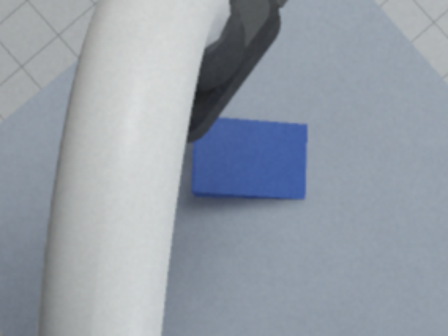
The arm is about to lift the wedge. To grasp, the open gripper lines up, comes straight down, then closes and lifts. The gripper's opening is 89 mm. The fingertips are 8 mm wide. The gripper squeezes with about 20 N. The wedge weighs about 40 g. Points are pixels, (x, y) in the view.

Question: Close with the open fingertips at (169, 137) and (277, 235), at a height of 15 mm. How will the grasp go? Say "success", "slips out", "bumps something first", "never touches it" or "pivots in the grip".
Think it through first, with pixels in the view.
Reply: Way in: clear.
The fingers overlap it by 10 mm from their tips.
They meet a corner or a slope.
That's too steep for friction to hold.
Answer: slips out
